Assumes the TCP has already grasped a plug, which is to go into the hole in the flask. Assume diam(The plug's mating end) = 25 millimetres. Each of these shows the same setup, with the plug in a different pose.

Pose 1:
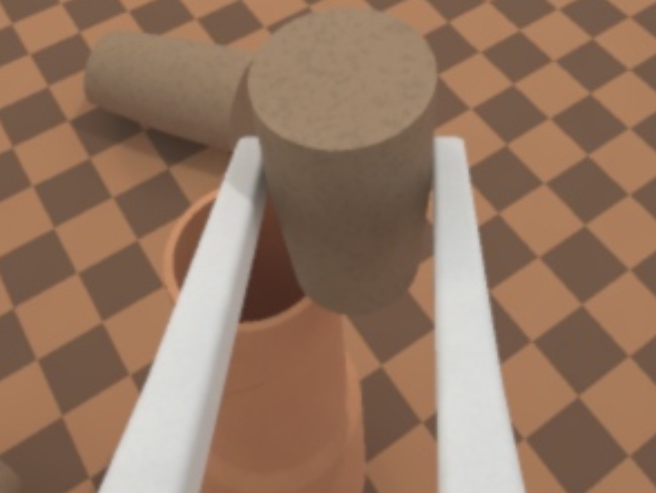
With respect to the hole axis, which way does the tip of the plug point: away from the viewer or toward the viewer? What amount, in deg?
0°
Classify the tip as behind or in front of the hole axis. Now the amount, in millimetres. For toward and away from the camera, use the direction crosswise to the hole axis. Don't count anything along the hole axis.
4 mm in front
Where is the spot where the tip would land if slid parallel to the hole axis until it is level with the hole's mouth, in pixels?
[357, 258]
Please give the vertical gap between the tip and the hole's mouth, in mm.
0

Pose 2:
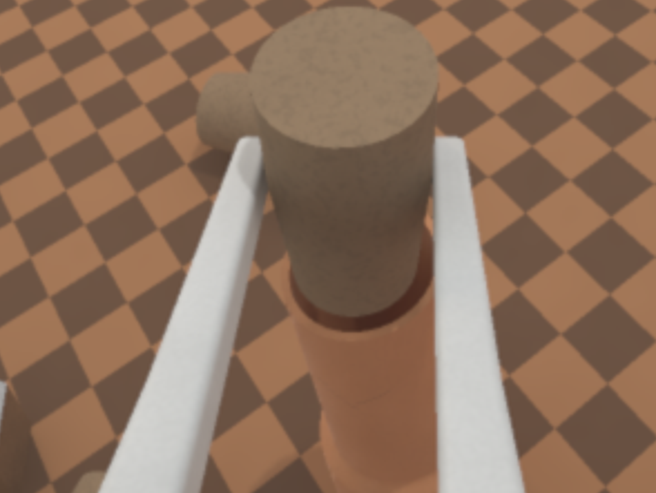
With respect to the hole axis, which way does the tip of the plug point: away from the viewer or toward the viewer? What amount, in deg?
4° away
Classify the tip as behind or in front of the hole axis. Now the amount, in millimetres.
4 mm in front
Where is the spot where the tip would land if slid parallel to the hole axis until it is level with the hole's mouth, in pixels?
[362, 285]
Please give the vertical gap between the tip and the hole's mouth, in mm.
7

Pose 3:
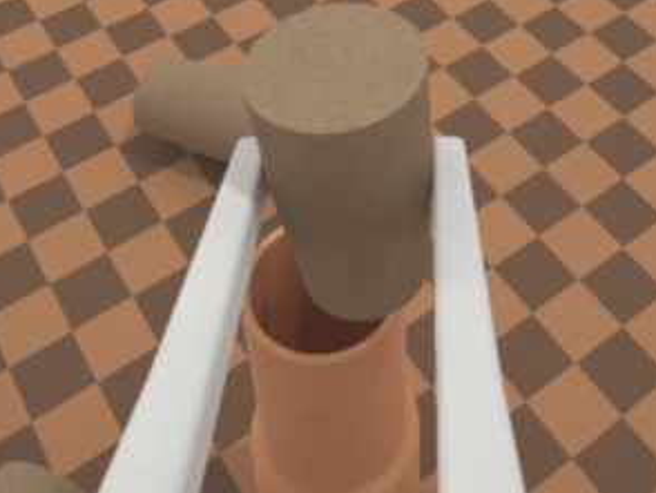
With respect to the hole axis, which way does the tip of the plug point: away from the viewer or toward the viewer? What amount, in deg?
4° toward
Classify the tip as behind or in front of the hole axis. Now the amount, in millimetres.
5 mm in front
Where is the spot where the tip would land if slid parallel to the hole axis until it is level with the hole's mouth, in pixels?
[368, 308]
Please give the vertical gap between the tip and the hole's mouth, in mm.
13

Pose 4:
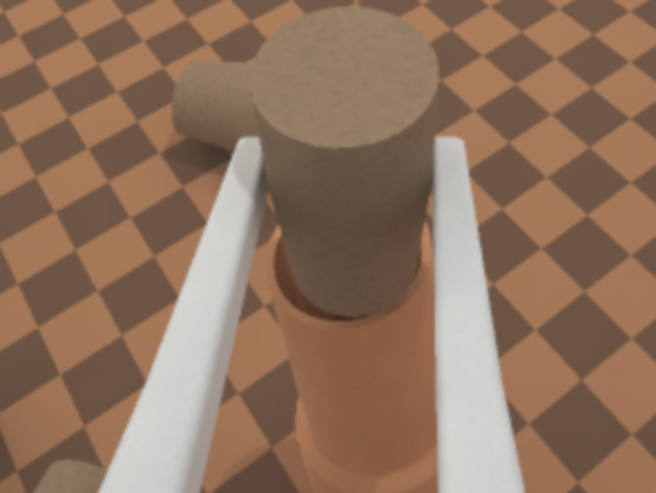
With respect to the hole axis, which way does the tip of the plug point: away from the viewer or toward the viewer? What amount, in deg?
3° away
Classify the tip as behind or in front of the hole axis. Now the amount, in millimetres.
5 mm in front
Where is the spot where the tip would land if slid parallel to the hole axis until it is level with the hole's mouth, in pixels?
[358, 275]
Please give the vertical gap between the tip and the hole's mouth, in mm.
5

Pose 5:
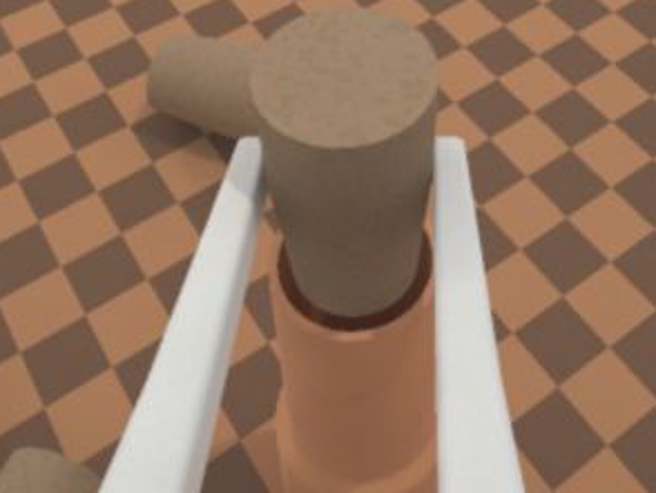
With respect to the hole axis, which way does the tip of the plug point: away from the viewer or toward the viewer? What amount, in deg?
0°
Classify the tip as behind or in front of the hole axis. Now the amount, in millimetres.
0 mm
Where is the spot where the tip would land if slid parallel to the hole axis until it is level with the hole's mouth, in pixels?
[355, 258]
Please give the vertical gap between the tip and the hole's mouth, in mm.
0

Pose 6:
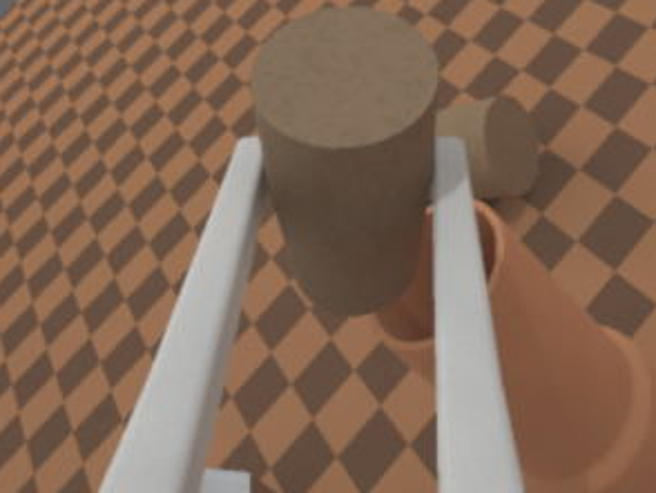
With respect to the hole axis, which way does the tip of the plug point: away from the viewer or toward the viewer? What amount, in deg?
26° away
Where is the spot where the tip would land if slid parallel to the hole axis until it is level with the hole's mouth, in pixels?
[407, 307]
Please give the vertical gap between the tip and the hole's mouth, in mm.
15
